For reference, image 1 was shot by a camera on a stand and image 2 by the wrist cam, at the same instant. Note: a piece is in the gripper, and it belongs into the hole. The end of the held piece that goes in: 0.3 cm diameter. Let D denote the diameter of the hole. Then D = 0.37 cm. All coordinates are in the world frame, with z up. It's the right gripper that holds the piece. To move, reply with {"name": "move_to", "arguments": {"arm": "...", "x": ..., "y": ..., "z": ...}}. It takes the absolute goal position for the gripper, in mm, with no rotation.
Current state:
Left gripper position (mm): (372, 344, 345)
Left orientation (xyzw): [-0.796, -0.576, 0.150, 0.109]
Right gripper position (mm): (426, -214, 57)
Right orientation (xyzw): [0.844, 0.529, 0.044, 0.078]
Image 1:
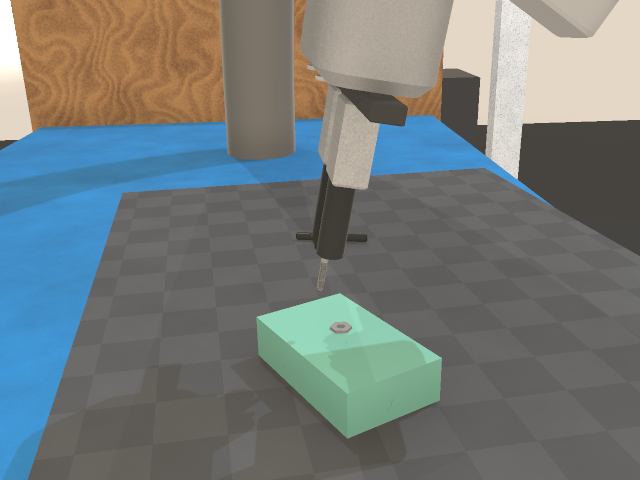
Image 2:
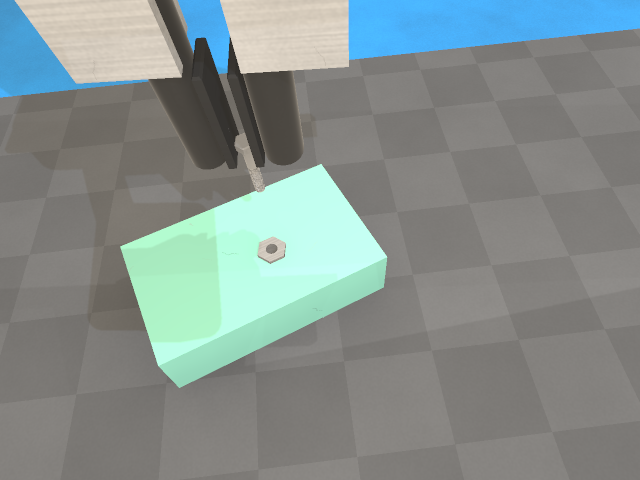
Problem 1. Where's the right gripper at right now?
(426, -214, 57)
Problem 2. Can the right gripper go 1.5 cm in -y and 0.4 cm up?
{"name": "move_to", "arguments": {"arm": "right", "x": 426, "y": -229, "z": 61}}
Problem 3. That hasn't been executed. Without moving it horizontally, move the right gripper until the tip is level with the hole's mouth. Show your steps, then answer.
Now at (426, -214, 57)
Move by (0, 0, -18)
x: 426 + 0 = 426
y: -214 + 0 = -214
z: 57 - 18 = 39
Answer: {"name": "move_to", "arguments": {"arm": "right", "x": 426, "y": -214, "z": 39}}
